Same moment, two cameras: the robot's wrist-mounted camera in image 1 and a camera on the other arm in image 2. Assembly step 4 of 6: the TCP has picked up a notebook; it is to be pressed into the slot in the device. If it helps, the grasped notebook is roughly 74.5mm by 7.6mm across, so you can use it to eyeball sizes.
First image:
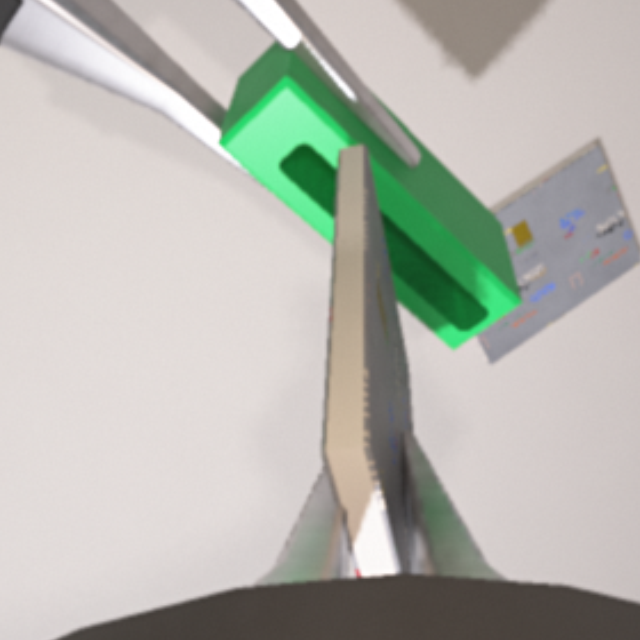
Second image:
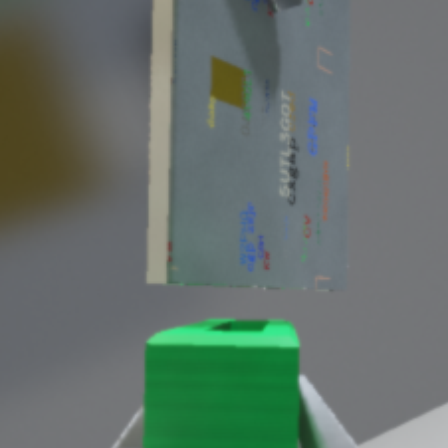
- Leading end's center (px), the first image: (376, 269)
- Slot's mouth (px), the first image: (390, 244)
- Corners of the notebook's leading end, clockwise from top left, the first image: (337, 148), (367, 144), (409, 369), (384, 372)
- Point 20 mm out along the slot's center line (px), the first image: (392, 285)
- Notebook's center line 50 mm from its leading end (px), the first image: (379, 393)
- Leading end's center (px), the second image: (261, 287)
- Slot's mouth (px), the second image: (243, 324)
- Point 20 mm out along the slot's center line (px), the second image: (245, 244)
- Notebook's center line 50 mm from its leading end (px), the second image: (264, 87)
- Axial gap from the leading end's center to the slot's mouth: 9.3 mm
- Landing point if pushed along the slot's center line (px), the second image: (261, 325)
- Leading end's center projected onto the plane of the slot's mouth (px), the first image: (376, 251)
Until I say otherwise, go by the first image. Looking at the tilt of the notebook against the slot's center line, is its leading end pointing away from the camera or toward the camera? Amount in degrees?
0°
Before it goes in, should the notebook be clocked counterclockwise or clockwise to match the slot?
counterclockwise
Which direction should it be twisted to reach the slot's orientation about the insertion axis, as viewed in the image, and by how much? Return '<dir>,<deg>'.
counterclockwise,34
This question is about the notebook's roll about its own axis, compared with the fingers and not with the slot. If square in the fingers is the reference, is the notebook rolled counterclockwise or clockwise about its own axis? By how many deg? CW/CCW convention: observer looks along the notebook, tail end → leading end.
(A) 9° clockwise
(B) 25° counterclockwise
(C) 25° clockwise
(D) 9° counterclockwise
D
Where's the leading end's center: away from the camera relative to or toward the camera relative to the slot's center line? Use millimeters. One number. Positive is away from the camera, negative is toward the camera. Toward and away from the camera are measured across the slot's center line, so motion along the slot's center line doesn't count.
1.9
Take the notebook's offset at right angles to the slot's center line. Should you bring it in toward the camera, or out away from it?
In toward the camera
